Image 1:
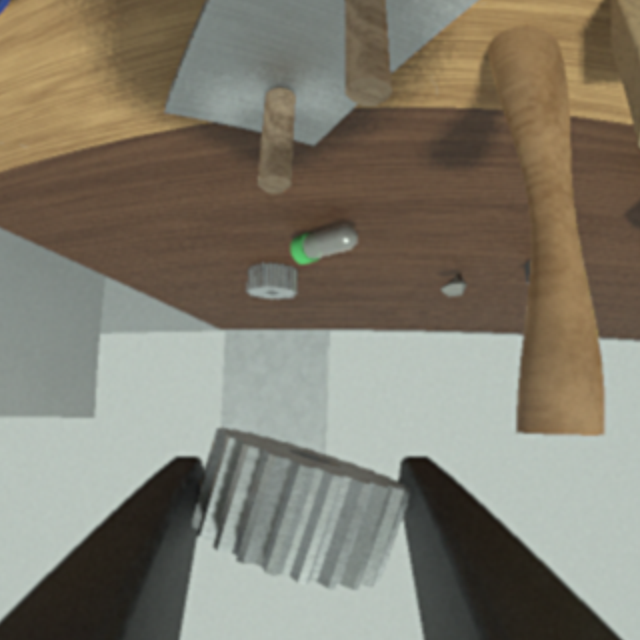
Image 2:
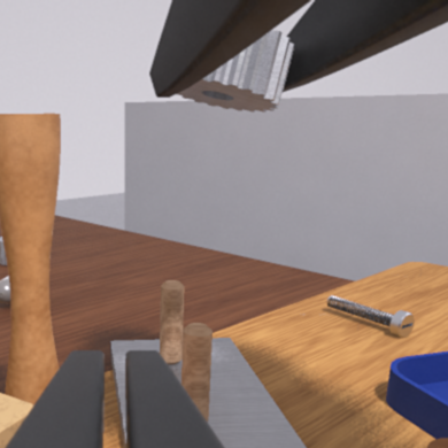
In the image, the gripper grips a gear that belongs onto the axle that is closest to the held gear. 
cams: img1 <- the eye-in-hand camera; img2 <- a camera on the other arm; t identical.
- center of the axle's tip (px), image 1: [368, 98]
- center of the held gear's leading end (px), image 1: [314, 458]
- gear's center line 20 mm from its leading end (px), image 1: [286, 545]
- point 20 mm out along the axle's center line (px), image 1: [369, 169]
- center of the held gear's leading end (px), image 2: [217, 95]
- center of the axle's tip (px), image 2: [197, 326]
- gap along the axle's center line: 82.9 mm
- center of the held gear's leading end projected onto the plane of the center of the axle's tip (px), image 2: [208, 316]
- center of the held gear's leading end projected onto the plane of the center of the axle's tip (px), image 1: [325, 110]

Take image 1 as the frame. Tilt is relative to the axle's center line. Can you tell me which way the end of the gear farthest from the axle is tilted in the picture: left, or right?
Left

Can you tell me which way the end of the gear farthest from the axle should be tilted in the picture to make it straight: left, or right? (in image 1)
Right

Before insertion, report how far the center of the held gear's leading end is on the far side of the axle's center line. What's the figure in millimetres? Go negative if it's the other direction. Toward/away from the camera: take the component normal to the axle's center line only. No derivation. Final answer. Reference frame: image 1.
5.7
